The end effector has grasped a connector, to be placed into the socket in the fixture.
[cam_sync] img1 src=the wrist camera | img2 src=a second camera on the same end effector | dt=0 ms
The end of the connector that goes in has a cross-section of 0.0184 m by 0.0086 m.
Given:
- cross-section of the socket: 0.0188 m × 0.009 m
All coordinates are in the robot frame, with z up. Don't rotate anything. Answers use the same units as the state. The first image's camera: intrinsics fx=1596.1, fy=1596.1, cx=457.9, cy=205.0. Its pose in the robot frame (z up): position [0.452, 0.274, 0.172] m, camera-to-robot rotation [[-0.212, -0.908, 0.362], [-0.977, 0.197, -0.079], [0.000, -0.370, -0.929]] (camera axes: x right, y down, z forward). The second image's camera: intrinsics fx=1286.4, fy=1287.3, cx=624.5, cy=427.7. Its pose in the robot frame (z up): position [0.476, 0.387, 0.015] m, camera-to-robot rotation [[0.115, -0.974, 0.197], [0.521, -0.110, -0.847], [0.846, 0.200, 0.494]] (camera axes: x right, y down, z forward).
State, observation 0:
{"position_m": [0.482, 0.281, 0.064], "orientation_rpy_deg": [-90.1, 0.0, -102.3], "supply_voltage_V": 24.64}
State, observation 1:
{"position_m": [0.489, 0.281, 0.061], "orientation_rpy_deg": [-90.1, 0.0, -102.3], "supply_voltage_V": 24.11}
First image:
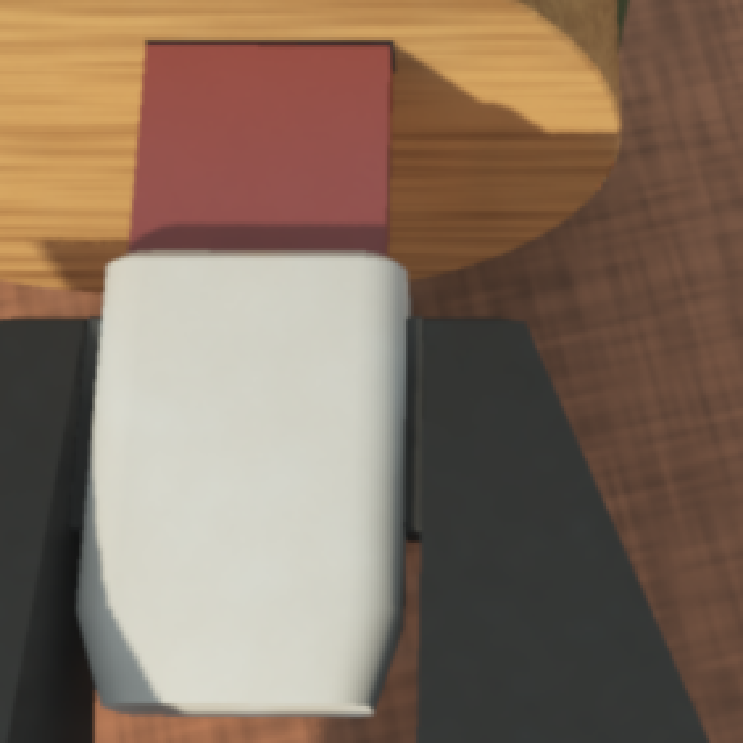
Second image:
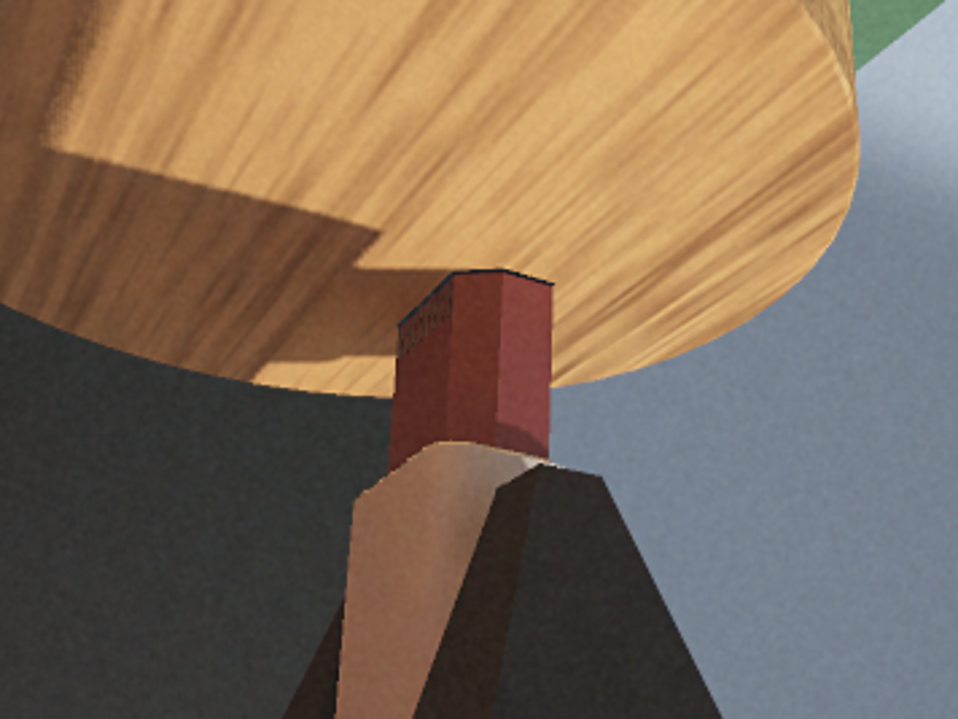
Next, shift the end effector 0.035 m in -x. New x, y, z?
[0.454, 0.281, 0.061]
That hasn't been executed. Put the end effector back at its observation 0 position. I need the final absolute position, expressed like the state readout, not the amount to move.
[0.482, 0.281, 0.064]
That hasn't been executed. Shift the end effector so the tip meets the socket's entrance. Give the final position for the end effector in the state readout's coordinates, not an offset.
[0.489, 0.281, 0.061]
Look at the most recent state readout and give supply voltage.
24.11 V
